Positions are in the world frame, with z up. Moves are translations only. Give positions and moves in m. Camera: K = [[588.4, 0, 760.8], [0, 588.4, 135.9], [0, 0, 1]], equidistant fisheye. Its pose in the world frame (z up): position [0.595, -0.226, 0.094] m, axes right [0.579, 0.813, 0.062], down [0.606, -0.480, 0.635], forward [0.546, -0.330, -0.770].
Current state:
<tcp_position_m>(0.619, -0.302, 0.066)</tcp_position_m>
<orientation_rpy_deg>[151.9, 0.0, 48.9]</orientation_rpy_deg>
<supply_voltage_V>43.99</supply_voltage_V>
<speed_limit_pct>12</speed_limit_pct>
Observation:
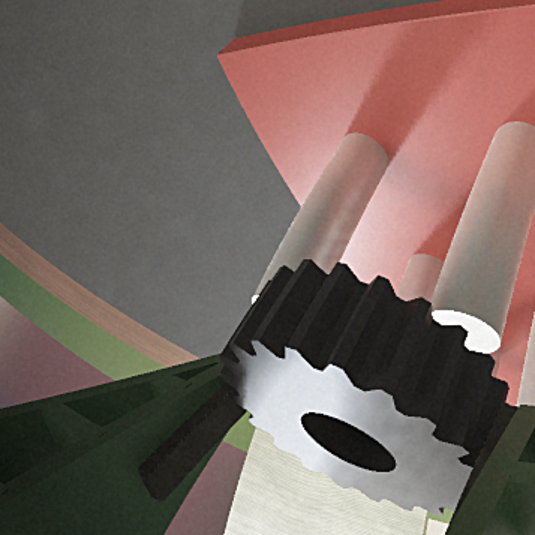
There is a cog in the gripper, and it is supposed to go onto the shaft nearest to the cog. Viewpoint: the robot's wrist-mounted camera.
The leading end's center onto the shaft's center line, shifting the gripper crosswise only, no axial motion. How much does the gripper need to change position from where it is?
(0.011, 0.000, 0.000)
